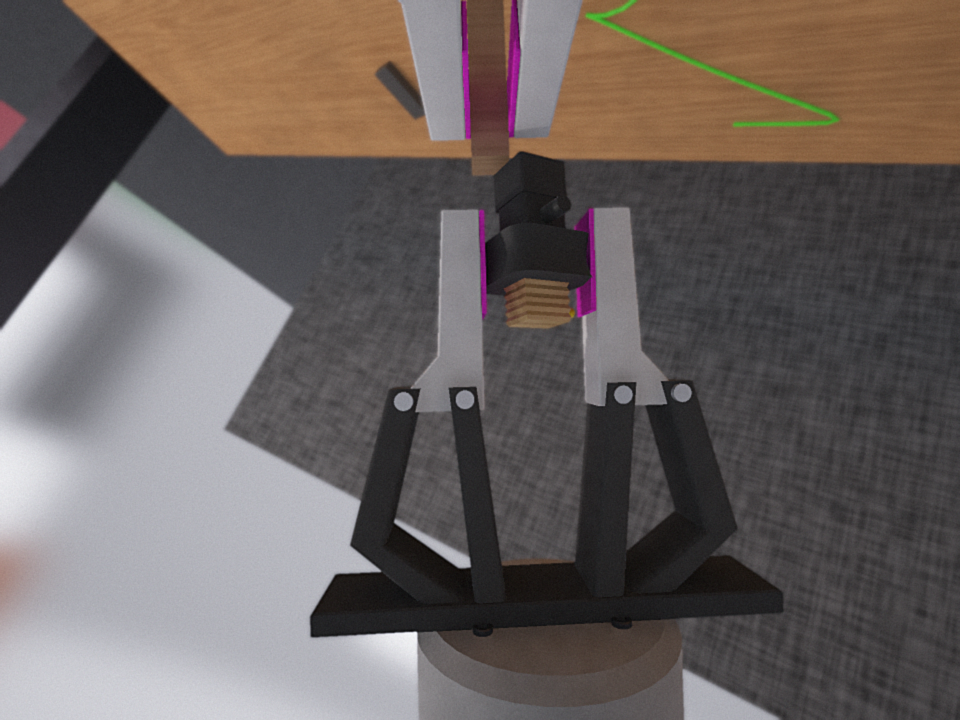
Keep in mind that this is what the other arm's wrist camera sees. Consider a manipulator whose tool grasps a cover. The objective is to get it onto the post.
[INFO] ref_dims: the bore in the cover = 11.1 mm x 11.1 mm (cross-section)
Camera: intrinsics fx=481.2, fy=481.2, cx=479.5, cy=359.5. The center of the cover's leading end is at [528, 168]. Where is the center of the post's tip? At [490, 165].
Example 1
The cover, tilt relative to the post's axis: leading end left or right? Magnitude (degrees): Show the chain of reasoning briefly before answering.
Leading end at [528, 168]
30 mm back along its center line: [535, 274]
If it were straight, that would be at [532, 274]
The difference has a component of 2.6 px right
At about 3.76 px/mm, that's 2.6 / 3.76 = 0.7 mm
Its back end leans asin(0.7 / 30) = 1° that way, so its leading end points left
Answer: 1 degree left
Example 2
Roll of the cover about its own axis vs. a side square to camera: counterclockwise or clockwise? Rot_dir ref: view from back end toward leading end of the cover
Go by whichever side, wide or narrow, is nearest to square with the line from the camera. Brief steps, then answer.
Across its leading end, its midline runs from [505, 163] to [549, 173]
Square to the camera, that would run from [501, 171] to [555, 165]
So it's rolled about 36° clockwise
Answer: Clockwise
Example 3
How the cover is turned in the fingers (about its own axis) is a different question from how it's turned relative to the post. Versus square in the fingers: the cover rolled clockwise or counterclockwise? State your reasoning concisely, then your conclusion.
Across its leading end, its midline runs from [505, 163] to [549, 173]
Square in the fingers, that would run from [501, 169] to [554, 167]
So it's rolled about 26° clockwise
Answer: Clockwise
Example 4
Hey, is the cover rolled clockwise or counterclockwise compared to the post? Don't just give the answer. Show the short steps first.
Across its leading end, its midline runs from [505, 163] to [549, 173]
Matched to the post, that would run from [501, 170] to [554, 167]
So it's rolled about 28° clockwise
Answer: Clockwise
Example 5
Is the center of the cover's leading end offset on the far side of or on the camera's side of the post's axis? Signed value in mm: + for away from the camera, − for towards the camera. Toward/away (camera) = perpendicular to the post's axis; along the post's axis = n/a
-0.2
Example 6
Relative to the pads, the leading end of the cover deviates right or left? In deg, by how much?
1 degree left
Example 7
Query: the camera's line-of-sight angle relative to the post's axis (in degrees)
61
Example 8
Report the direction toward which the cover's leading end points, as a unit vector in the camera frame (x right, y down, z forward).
[-0.05, -0.99, 0.12]
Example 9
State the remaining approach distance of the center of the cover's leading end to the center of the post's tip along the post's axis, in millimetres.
1.7 mm
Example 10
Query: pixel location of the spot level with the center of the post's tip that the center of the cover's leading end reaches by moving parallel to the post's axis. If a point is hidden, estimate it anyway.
[527, 162]
